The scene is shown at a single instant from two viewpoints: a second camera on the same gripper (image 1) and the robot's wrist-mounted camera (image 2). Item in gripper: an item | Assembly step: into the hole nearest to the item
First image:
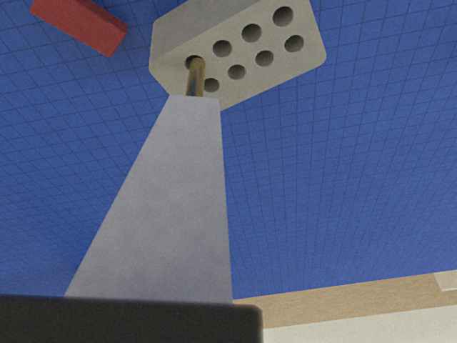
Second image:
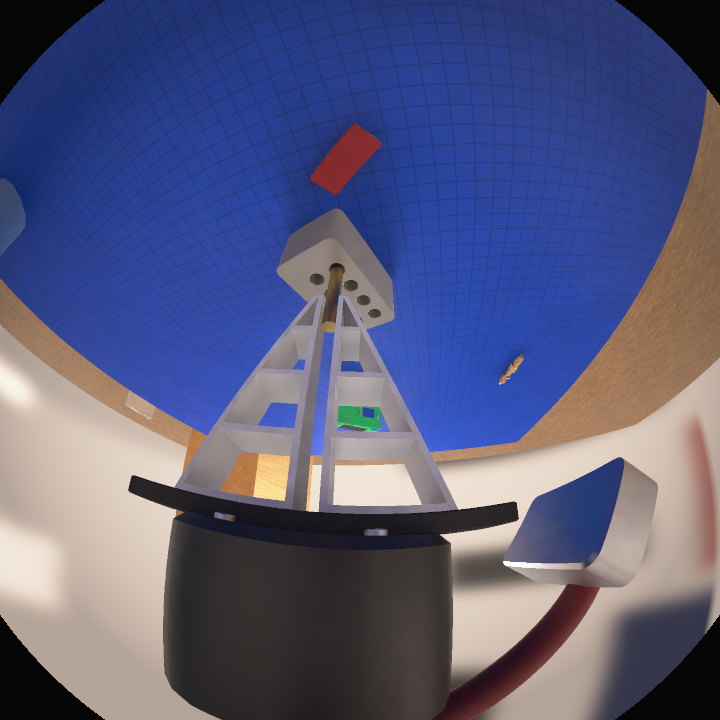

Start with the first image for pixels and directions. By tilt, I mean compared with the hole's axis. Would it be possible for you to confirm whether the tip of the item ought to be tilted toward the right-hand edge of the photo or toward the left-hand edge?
It ought to be tilted toward the left-hand edge.

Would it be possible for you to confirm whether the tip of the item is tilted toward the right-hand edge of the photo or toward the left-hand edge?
It is tilted toward the right-hand edge.

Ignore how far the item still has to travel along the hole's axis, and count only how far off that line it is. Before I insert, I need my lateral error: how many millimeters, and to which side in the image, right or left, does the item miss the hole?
1 mm, right
